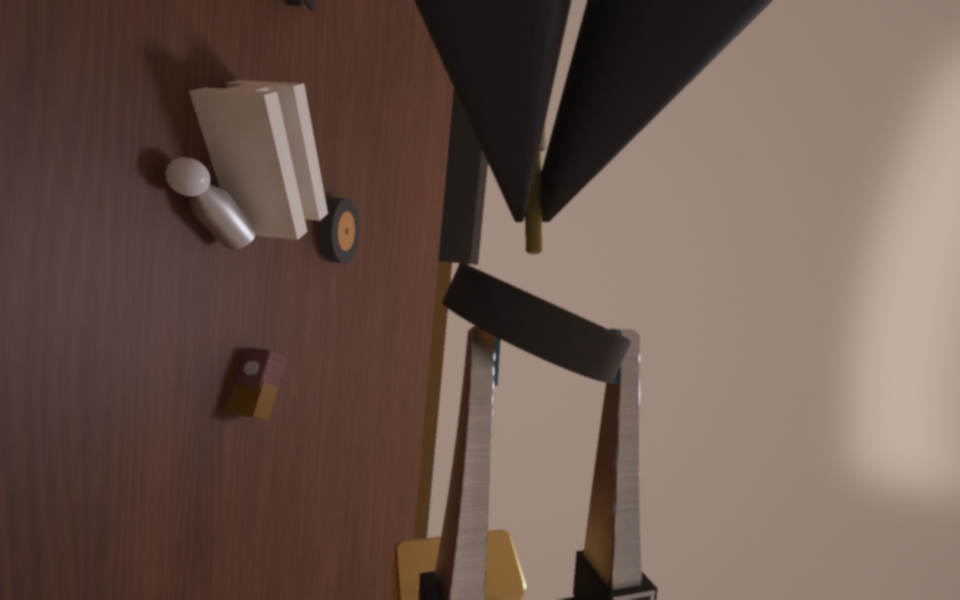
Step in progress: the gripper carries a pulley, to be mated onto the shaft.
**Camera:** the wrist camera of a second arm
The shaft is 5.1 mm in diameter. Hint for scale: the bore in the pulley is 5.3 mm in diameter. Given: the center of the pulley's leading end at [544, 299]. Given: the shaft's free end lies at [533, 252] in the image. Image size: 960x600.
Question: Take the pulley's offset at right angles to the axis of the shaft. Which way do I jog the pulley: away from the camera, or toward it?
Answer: away

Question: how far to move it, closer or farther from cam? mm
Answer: farther, 2.2 mm

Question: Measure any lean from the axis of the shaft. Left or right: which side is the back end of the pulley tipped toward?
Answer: Left

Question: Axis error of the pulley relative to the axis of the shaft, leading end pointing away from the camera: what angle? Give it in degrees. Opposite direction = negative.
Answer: -8

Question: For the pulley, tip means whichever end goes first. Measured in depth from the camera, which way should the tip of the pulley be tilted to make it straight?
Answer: Away from the camera

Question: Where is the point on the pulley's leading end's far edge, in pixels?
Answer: [547, 300]

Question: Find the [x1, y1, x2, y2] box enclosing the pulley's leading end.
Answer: [460, 261, 632, 340]

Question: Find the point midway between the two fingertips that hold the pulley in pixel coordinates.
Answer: [558, 328]

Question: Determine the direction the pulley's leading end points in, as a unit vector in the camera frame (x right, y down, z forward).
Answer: [0.42, -0.91, -0.07]

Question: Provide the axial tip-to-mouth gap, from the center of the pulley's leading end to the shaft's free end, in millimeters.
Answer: 14.4 mm

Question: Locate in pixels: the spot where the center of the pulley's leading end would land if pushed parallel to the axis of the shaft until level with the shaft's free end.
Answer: [543, 250]
